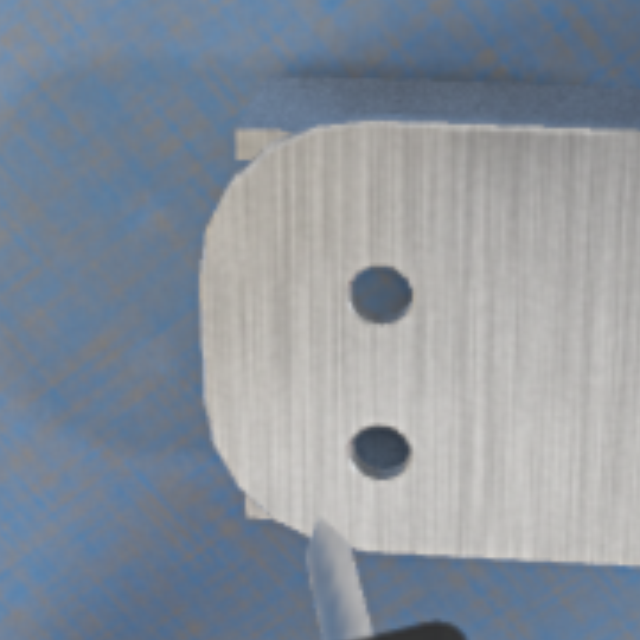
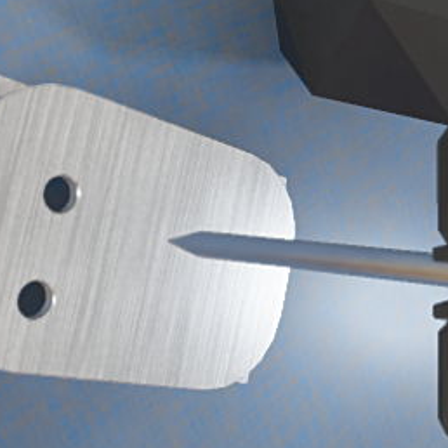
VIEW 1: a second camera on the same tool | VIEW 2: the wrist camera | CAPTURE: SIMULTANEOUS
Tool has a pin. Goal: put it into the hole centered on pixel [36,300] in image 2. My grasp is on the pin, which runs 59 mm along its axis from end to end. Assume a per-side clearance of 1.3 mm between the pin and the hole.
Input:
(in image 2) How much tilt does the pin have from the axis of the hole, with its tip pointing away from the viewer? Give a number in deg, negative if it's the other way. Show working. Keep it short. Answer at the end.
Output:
Tip at (168, 240)
30 mm back along its center line: (382, 263)
If it were straight, that would be at (344, 262)
The difference has a component of 44.6 px away from the viewer
At about 6.0 px/mm, that's 44.6 / 6.0 = 7.4 mm
Its rear end leans asin(7.4 / 30) = 14° that way, so its tip points toward the viewer
=> -14

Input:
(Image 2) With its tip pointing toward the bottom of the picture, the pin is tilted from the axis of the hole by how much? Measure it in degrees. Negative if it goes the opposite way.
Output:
2
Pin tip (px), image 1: (320, 520)
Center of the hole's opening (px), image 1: (380, 454)
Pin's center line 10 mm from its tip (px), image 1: (336, 587)
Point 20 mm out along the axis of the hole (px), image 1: (355, 567)
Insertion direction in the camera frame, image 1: [0.07, -0.34, 0.94]
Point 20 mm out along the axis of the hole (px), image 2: (108, 318)
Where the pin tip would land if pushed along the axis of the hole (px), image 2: (46, 225)
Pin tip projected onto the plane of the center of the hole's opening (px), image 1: (366, 346)

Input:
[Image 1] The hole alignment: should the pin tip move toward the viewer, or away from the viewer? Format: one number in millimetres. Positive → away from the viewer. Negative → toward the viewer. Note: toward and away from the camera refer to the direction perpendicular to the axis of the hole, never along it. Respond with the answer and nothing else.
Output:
11.0

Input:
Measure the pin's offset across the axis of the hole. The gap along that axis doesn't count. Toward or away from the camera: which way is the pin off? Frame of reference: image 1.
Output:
Toward the camera
